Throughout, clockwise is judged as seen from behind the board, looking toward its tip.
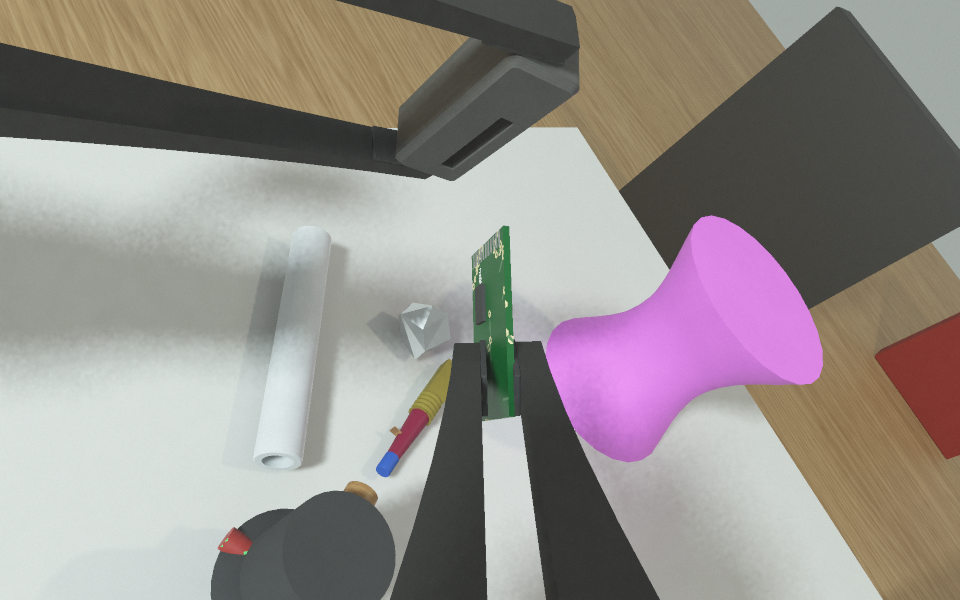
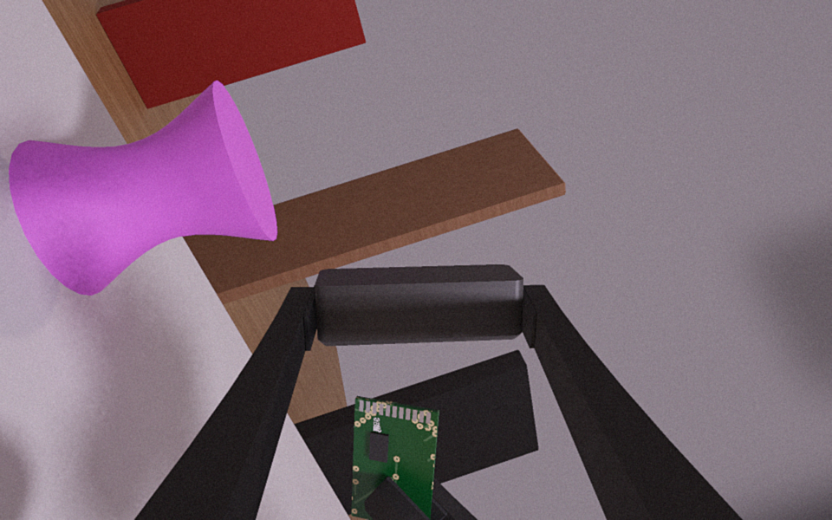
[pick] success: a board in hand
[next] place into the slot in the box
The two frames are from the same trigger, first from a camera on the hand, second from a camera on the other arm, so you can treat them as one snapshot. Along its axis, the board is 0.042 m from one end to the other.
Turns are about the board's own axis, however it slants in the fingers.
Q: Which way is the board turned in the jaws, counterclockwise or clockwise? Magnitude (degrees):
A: Clockwise, 17°
